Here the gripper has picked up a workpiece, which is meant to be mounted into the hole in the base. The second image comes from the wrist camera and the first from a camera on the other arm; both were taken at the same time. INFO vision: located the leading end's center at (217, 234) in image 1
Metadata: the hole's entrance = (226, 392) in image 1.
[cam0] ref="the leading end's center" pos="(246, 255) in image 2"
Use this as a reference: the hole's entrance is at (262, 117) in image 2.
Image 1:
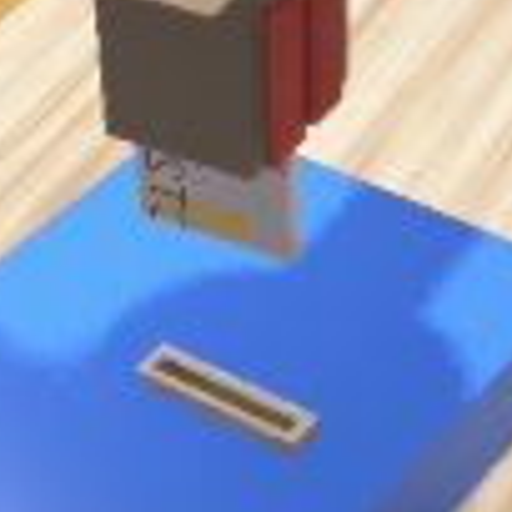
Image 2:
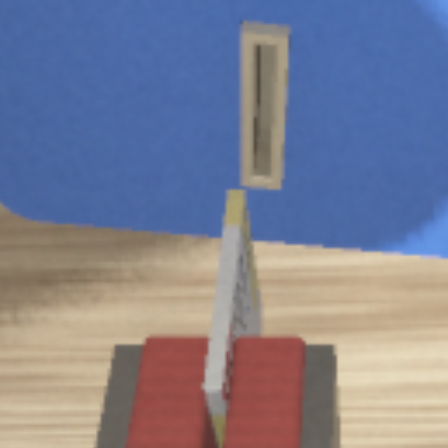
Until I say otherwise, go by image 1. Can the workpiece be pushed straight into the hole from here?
Not yet. Turn the workpiece 7 degrees clockwise, as seen from its tail end. Then guide it straight in.
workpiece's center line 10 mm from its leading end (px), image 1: (214, 176)
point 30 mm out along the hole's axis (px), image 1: (216, 232)
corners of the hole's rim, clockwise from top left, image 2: (255, 46), (274, 48), (269, 179), (253, 177)
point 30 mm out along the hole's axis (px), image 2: (246, 256)
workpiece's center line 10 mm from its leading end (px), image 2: (241, 310)
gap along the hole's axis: 29.6 mm
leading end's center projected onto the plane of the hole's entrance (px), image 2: (262, 118)
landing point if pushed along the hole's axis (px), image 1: (226, 392)
